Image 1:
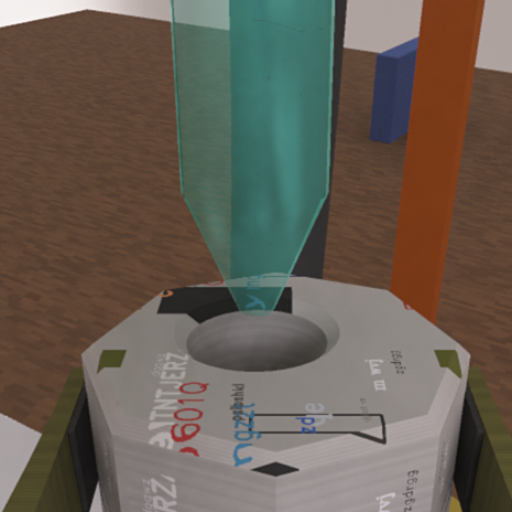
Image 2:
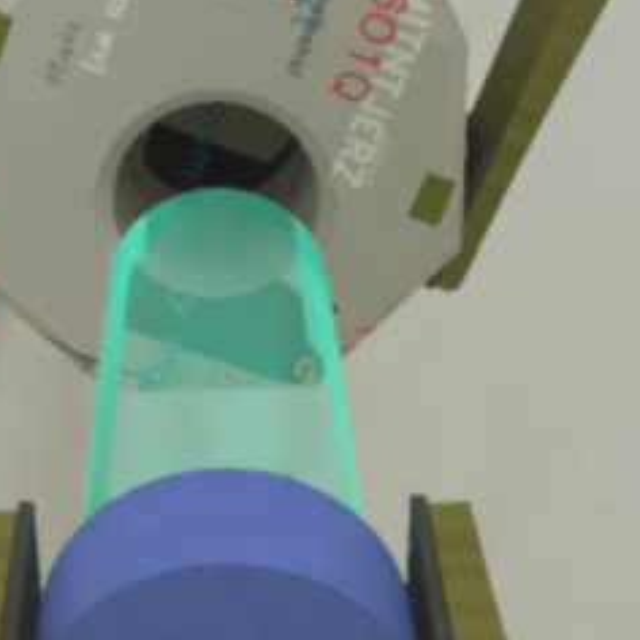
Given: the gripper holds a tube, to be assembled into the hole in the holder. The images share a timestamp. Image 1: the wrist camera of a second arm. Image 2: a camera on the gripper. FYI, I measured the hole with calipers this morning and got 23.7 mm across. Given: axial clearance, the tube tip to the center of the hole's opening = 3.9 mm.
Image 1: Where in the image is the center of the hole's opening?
(256, 330)
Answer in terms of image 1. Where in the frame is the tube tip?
(256, 308)
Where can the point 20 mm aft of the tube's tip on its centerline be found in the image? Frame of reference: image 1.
(255, 189)
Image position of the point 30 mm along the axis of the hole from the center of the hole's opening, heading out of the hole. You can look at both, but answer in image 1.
(254, 149)
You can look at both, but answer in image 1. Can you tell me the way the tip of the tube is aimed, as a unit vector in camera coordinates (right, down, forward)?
[0.00, 0.89, 0.46]
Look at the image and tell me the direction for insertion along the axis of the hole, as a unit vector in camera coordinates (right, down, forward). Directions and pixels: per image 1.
[0.00, 0.89, 0.46]
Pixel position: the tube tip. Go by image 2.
(216, 220)
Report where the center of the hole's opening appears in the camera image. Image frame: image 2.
(216, 208)
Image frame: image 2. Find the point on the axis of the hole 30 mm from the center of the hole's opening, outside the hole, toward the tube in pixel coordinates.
(218, 317)
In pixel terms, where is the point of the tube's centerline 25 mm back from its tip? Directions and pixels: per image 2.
(218, 312)
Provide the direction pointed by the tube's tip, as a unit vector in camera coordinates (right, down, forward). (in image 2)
[0.01, -0.46, 0.89]
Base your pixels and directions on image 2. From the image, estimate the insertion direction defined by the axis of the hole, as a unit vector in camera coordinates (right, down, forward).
[0.01, -0.46, 0.89]
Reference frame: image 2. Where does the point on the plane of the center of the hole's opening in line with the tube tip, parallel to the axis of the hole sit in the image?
(216, 208)
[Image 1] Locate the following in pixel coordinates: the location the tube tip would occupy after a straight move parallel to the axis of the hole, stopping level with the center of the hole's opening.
(256, 330)
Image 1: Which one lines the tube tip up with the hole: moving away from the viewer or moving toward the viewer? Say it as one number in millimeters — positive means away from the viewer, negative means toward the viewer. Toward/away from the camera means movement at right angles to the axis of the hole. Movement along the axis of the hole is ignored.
0.0
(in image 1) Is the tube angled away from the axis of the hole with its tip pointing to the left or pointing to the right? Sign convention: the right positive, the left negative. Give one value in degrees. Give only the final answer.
0
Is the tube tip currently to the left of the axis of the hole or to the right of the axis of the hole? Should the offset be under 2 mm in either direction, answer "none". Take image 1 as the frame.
none
